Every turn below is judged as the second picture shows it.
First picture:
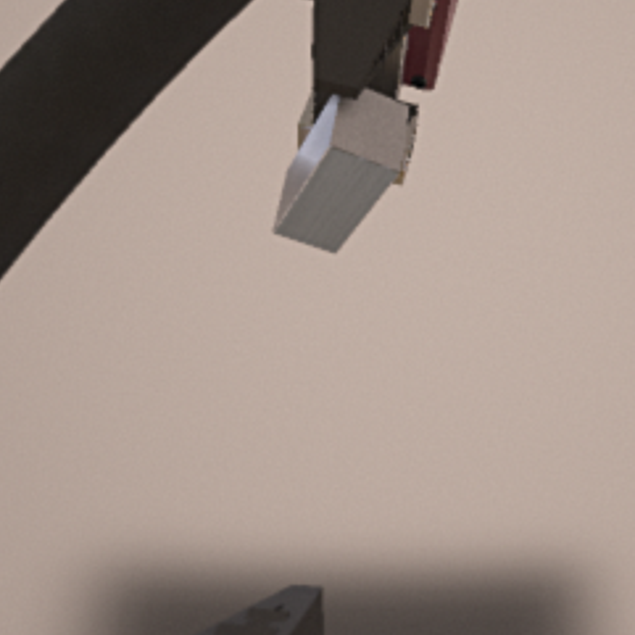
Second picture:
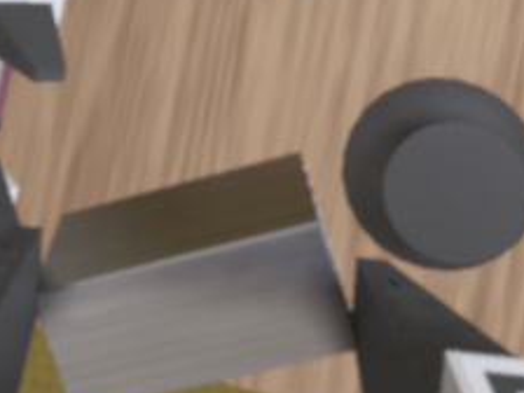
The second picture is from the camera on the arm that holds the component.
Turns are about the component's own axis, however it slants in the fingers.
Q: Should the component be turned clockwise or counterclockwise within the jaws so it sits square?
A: Clockwise
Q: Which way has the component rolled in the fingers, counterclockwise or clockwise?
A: Counterclockwise
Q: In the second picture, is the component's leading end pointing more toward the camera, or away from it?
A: Away
